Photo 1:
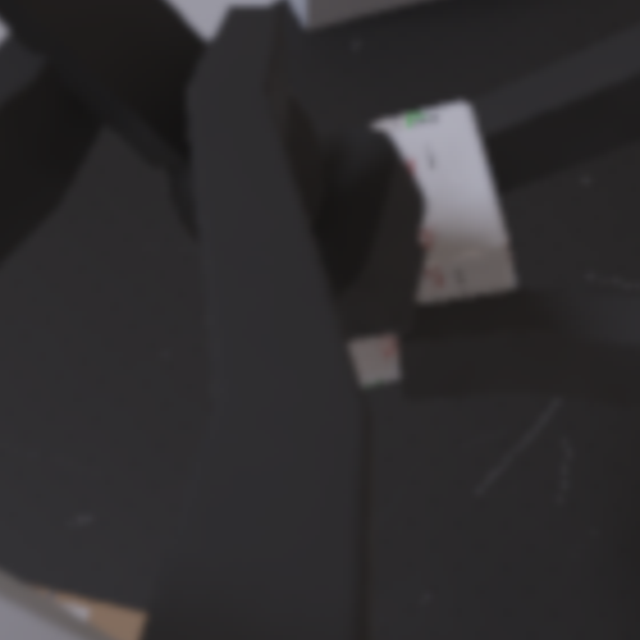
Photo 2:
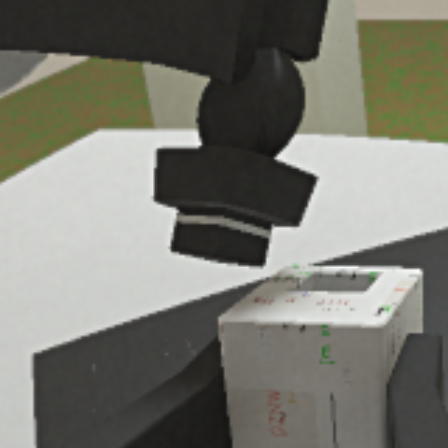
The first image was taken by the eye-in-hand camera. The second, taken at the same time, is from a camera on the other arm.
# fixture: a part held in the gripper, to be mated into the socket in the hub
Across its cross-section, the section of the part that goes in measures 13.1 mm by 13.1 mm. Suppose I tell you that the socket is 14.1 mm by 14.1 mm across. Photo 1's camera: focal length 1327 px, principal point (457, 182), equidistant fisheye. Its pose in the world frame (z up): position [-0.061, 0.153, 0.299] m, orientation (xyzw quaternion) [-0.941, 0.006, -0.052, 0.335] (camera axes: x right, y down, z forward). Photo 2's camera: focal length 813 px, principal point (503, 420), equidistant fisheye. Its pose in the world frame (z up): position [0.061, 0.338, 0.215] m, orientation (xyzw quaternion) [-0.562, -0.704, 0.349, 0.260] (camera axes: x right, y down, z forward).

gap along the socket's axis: 5 mm
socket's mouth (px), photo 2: (336, 280)
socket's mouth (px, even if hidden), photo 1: (323, 212)
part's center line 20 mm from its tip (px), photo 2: (238, 157)

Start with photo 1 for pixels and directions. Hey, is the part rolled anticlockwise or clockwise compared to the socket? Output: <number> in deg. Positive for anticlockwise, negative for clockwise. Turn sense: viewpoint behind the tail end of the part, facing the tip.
-23
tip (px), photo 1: (380, 299)
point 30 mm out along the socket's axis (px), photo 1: (273, 74)
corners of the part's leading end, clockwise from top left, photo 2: (171, 252), (215, 257), (262, 268), (217, 262)
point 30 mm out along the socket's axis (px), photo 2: (332, 122)
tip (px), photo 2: (216, 260)
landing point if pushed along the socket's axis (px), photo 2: (218, 287)

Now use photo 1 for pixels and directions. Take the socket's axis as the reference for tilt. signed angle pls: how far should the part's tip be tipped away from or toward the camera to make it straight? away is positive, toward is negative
+11°

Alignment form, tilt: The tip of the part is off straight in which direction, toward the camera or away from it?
The tip is off straight by 11° toward the camera.

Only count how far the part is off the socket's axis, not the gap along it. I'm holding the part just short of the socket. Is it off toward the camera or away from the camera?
It's off toward the camera.
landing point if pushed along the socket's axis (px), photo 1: (387, 320)

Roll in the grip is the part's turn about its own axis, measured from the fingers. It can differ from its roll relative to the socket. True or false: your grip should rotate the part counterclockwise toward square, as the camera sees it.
True

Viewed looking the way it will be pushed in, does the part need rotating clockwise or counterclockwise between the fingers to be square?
counterclockwise
